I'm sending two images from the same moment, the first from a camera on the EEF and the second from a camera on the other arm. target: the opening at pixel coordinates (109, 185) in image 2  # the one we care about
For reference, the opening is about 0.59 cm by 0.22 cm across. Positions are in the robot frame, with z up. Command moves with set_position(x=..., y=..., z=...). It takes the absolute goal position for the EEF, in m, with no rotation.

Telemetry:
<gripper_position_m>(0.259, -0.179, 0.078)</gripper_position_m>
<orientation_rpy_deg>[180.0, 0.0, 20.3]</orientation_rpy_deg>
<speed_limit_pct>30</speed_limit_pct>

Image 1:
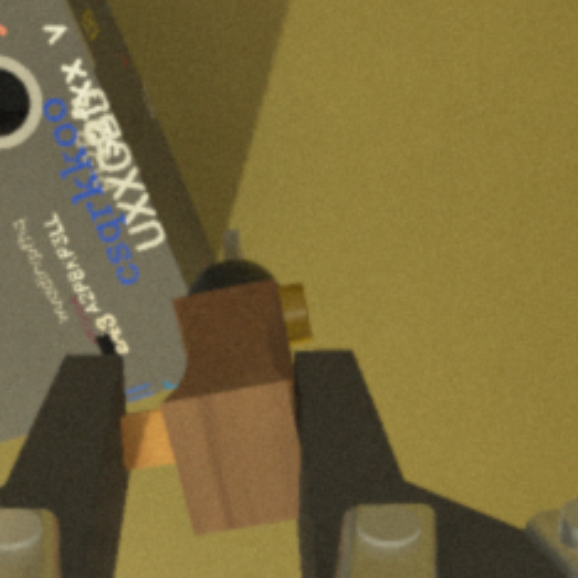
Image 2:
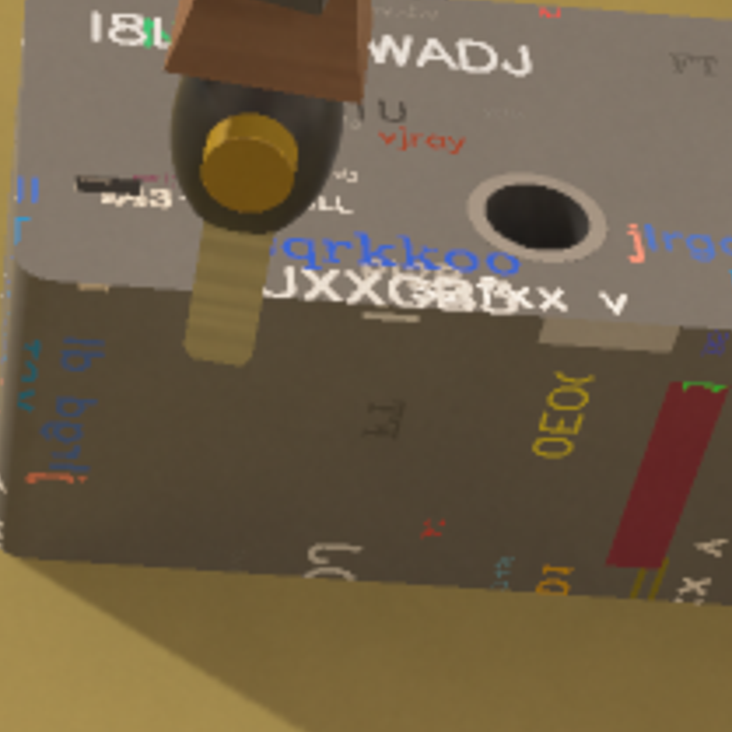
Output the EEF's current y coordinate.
-0.179

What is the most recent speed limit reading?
30%

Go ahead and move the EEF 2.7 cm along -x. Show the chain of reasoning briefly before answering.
Now at (0.259, -0.179, 0.078)
Move by (-0.027, 0.000, 0.000)
x: 0.259 - 0.027 = 0.232
y: -0.179 + 0.000 = -0.179
z: 0.078 + 0.000 = 0.078
Answer: set_position(x=0.232, y=-0.179, z=0.078)

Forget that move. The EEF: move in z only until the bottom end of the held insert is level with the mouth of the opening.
set_position(x=0.259, y=-0.179, z=0.078)
